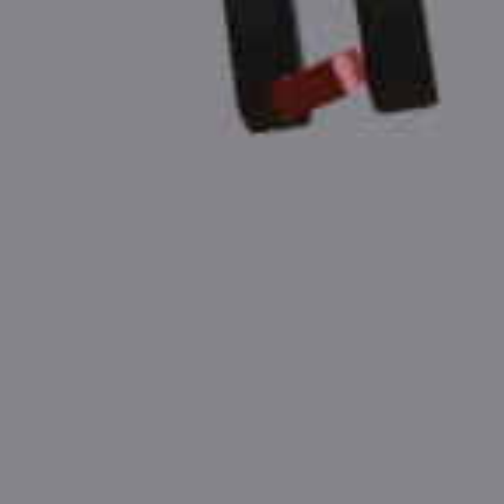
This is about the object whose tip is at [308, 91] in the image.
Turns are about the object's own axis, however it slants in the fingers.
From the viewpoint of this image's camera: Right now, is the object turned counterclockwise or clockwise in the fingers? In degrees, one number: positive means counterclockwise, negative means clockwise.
14
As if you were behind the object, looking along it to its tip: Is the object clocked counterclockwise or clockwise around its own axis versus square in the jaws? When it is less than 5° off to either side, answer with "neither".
Clockwise
